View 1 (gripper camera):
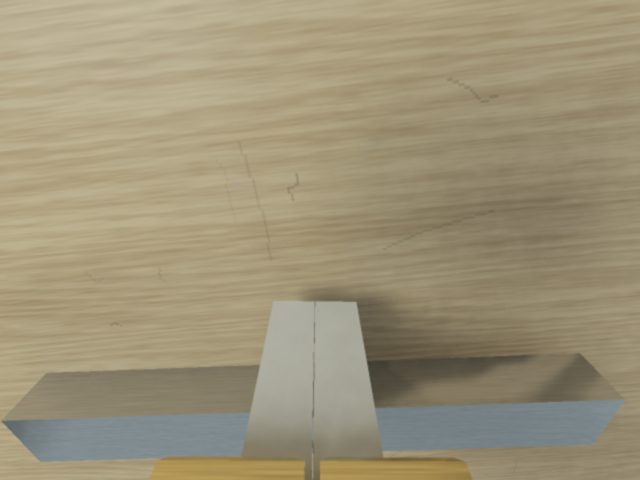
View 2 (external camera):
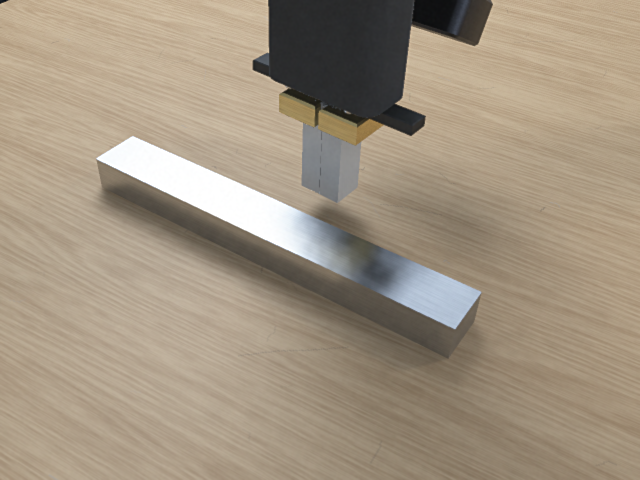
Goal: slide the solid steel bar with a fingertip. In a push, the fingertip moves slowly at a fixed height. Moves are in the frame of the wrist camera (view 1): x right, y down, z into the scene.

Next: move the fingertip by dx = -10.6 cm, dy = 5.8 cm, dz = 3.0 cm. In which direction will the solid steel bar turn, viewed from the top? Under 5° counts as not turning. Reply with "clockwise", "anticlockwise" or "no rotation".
anticlockwise

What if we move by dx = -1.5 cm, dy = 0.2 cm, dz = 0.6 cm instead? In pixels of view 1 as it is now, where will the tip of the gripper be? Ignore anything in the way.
(266, 323)
